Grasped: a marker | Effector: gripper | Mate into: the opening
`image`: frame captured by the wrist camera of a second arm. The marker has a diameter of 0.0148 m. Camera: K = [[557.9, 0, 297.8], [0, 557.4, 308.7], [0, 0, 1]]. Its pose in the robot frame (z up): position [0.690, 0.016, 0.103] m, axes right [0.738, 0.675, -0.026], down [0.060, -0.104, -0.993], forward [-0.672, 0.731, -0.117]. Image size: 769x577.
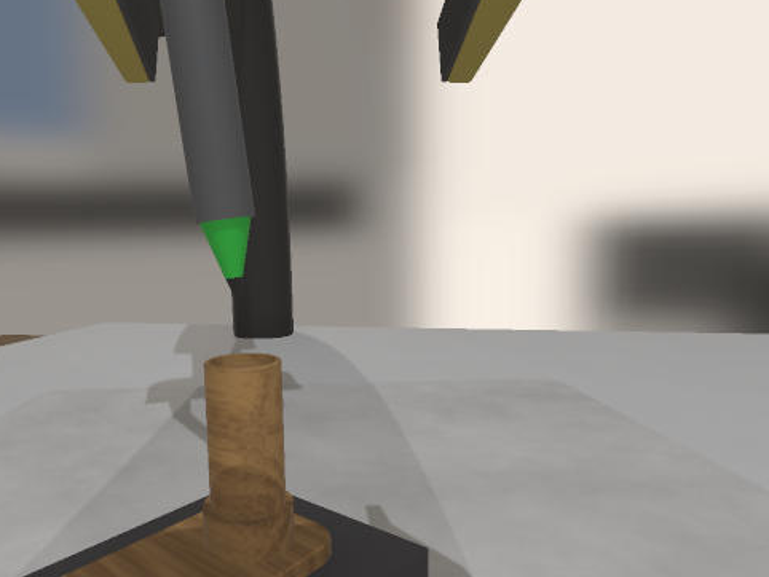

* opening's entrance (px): [242, 360]
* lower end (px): [236, 295]
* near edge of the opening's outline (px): [243, 367]
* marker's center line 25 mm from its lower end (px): [221, 194]
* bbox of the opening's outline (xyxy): [209, 353, 275, 367]
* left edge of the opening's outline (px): [209, 361]
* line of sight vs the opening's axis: 78°
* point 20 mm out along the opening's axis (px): [239, 282]
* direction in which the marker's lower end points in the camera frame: [0.13, 0.98, 0.14]
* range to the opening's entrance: 14.4 cm
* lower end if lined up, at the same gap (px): [240, 295]
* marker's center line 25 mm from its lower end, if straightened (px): [232, 194]
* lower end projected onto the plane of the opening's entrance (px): [239, 361]
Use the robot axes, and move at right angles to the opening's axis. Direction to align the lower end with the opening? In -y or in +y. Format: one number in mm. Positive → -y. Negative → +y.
-1
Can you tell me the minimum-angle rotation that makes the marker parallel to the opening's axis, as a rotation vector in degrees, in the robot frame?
[-5, 4, 0]
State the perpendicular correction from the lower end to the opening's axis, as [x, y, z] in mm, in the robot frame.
[-0.2, 1.4, 0.0]
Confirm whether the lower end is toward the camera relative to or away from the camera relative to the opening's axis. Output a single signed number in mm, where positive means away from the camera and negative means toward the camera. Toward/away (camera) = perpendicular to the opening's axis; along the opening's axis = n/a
-1
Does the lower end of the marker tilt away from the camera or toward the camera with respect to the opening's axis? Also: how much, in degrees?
1° away
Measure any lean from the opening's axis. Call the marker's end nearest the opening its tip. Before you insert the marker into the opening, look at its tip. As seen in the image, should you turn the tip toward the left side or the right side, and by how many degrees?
The left side, 6 degrees
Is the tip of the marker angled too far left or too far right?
Too far right
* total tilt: 6°
